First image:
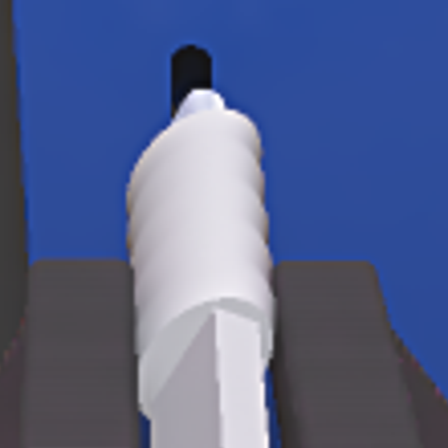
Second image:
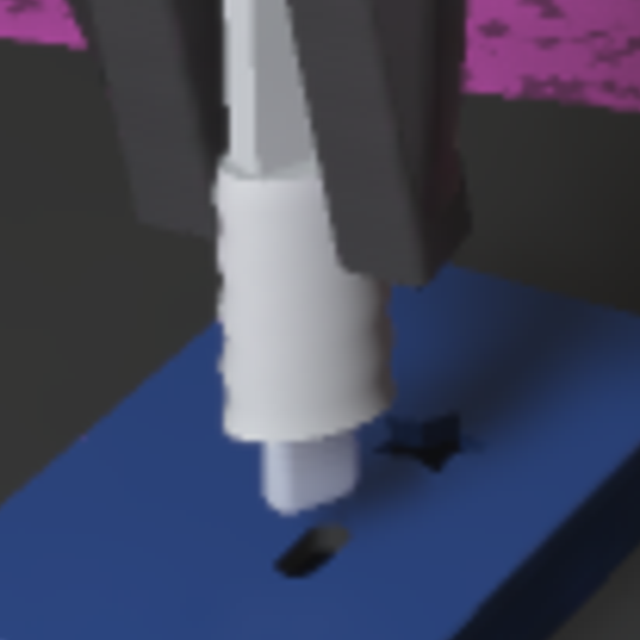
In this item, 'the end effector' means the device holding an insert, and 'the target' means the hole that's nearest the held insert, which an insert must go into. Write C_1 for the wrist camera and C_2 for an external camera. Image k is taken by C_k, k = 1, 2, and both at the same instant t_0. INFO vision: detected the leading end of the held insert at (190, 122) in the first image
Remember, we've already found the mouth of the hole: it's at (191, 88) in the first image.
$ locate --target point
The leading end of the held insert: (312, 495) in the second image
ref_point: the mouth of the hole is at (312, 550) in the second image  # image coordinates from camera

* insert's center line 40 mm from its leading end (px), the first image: (205, 407)
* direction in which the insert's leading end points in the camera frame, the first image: [0.02, -0.66, 0.75]
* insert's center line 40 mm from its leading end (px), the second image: (300, 97)
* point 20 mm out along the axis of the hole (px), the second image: (313, 361)
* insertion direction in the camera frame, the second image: [0.03, 0.91, 0.42]
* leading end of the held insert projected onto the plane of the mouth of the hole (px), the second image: (312, 550)
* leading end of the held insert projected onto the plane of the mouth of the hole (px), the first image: (191, 88)
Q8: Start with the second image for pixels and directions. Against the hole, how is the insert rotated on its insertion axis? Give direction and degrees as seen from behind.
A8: Clockwise 26.2°
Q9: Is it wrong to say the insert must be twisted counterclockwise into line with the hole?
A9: No
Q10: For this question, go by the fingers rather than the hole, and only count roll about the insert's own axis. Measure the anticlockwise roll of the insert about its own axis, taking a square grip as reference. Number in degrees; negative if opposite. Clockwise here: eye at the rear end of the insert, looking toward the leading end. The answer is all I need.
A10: -24.0
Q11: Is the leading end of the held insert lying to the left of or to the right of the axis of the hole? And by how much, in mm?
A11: 0.0 mm
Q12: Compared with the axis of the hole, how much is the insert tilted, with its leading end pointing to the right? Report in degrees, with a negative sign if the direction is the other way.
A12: 1.9
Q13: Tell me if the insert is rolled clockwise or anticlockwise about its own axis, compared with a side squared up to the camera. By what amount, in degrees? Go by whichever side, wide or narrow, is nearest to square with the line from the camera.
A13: anticlockwise, 34.3 degrees
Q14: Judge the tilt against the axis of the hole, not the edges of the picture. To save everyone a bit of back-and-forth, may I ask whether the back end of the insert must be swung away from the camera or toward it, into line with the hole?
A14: Toward
